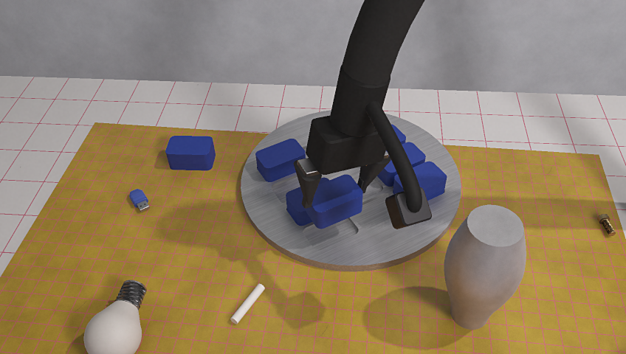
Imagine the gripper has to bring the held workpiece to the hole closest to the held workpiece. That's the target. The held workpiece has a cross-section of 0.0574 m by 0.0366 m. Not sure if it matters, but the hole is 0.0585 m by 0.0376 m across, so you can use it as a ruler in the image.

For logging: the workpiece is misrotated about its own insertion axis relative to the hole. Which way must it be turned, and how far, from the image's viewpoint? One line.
counterclockwise 2 degrees
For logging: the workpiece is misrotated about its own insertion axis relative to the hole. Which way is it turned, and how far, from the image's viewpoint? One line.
clockwise 2 degrees
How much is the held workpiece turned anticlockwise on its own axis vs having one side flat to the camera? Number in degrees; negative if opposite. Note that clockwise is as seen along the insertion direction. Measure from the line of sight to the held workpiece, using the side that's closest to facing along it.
27
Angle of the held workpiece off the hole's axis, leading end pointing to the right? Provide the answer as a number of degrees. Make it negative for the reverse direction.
1
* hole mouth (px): [330, 230]
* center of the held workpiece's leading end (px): [333, 209]
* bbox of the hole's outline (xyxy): [300, 210, 360, 252]
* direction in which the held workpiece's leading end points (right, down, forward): [0.04, 0.68, 0.73]
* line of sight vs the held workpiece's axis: 40°
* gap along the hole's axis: 35.1 mm
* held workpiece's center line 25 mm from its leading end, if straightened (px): [333, 194]
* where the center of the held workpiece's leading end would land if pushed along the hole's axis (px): [333, 229]
